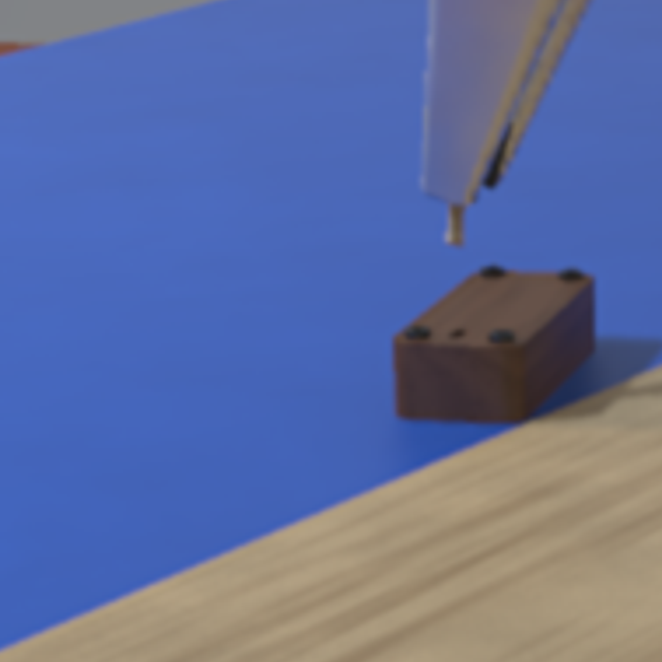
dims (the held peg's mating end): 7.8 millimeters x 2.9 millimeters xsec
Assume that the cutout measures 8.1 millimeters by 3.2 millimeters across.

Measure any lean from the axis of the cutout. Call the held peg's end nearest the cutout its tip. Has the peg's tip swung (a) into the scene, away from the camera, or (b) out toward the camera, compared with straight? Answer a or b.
b
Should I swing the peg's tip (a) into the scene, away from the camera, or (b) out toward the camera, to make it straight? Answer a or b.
a
